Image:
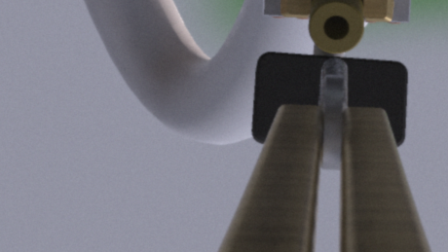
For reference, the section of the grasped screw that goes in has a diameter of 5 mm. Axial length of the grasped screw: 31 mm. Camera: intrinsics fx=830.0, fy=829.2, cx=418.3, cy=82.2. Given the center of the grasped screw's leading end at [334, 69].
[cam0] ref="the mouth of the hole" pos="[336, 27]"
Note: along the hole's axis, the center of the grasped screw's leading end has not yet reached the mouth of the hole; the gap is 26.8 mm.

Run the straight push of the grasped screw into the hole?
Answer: Yes. It's lined up and straight, so push it straight in.
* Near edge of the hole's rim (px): [336, 15]
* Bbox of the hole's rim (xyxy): [323, 15, 349, 40]
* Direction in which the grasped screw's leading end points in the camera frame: [-0.08, -0.36, 0.93]
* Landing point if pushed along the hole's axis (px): [336, 27]
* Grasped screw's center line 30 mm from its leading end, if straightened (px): [331, 135]
